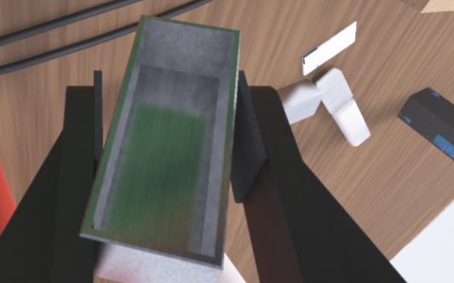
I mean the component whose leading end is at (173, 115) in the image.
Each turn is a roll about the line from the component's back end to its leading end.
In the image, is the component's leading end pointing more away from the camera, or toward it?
Toward
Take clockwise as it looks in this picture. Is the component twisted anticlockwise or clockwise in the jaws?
Clockwise
